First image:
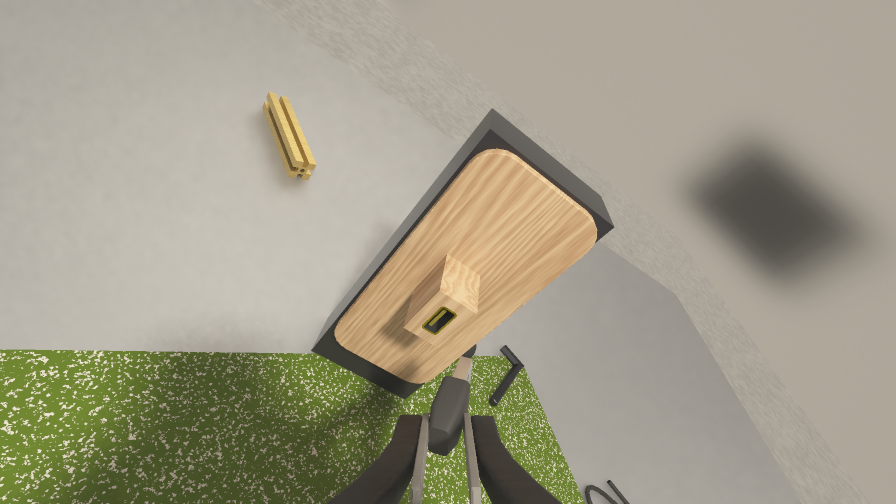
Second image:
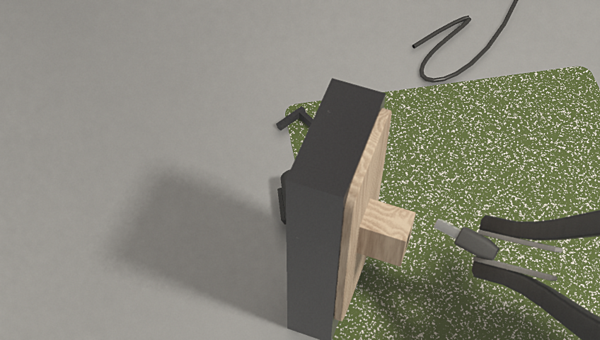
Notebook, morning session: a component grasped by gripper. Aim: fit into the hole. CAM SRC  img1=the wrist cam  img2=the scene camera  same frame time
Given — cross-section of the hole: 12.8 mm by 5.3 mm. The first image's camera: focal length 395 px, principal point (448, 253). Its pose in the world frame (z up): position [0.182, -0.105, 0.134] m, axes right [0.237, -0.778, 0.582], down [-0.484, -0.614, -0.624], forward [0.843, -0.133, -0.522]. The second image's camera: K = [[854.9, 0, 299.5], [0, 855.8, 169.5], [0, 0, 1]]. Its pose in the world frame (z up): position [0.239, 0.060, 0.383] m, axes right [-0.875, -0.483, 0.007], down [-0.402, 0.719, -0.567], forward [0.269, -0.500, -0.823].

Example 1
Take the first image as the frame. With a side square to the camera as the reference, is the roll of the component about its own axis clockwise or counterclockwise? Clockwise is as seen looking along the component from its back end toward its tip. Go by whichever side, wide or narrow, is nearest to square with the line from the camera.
counterclockwise
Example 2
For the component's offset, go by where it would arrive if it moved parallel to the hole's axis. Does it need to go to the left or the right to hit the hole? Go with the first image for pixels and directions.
left
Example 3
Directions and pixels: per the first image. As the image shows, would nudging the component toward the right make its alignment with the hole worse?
Yes
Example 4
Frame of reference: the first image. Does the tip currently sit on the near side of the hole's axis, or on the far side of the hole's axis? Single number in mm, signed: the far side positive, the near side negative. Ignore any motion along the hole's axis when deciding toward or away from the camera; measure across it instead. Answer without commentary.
12
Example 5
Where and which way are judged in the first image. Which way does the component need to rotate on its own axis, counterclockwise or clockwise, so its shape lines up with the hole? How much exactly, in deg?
35 degrees clockwise
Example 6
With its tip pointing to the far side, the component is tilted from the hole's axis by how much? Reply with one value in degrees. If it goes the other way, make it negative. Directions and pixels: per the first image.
7
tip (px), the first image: (465, 370)
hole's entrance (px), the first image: (439, 320)
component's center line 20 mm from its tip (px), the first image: (448, 414)
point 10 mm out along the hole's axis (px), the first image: (434, 342)
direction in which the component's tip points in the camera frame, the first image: [0.29, -0.43, 0.85]
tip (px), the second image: (437, 223)
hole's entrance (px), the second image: (408, 240)
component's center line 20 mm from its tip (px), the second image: (475, 243)
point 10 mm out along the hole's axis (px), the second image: (429, 246)
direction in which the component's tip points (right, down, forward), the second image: [-0.83, -0.45, 0.31]
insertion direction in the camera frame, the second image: [-0.94, -0.29, 0.19]
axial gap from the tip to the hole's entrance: 10 mm
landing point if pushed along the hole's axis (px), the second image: (416, 216)
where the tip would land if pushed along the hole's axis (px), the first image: (467, 347)
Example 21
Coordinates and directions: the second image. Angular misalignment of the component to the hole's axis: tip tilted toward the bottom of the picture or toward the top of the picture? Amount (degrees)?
11 degrees up
